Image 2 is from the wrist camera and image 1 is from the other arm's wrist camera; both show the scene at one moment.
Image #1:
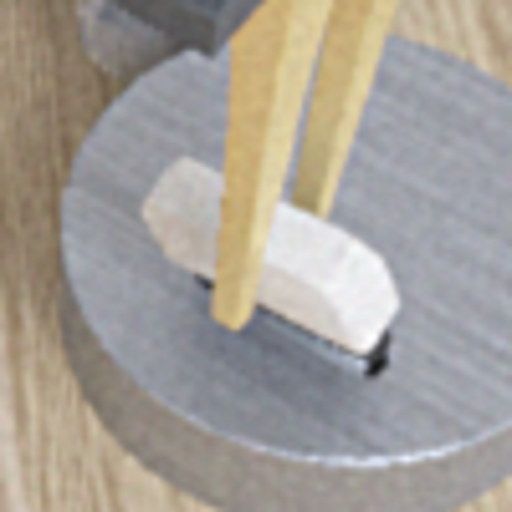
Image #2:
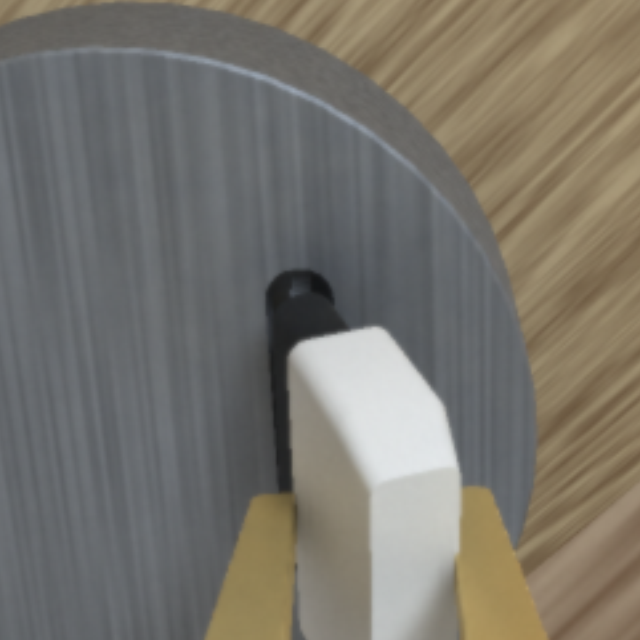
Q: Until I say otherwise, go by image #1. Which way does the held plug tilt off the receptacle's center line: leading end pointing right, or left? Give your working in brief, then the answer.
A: Leading end at (293, 303)
10 mm back along its center line: (280, 278)
If it were straight, that would be at (301, 265)
The difference has a component of 17.9 px left
At about 6.8 px/mm, that's 17.9 / 6.8 = 2.6 mm
Its tail end leans asin(2.6 / 10) = 15° that way, so its leading end points right
Answer: right

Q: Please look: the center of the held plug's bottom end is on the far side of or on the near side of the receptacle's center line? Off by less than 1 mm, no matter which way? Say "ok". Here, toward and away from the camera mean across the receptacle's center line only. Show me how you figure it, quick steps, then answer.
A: Image #1: leading end at (293, 303), receptacle at (291, 315)
Image #2: leading end at (306, 432), receptacle at (306, 419)
Let g be the gap along the axis, d the offset away from image #1's camera, and s the offset to the right in image #1
s ≈ 0.0 mm
In image #1 it looks 1.8 mm out along the axis: 0.58 g + 0.81 d = 1.8
In image #2 it looks 0.1 mm across the axis (right is positive): -0.87 d - 0.49 s = 0.1
Solving: g = 3.3 mm, d = -0.1 mm
Answer: ok

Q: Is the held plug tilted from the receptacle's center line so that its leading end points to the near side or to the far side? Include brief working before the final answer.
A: Leading end at (293, 303)
10 mm back along its center line: (280, 278)
If it were straight, that would be at (301, 265)
The difference has a component of 14.0 px to the near side
At about 5.43 px/mm, that's 14.0 / 5.43 = 2.6 mm
Its tail end leans asin(2.6 / 10) = 15° that way, so its leading end points to the far side
Answer: far side
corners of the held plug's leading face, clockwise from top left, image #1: (215, 242), (398, 332), (375, 368), (193, 276)
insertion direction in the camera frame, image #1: [-0.03, 0.50, 0.86]
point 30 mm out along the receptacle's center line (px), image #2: (298, 560)
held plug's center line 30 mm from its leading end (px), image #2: (412, 601)
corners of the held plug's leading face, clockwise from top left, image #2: (269, 299), (332, 287), (339, 549), (283, 562)
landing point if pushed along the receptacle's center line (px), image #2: (307, 419)
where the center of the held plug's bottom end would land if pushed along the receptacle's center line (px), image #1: (291, 315)

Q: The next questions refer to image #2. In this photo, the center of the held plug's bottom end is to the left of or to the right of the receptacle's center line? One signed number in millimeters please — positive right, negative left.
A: +0.1
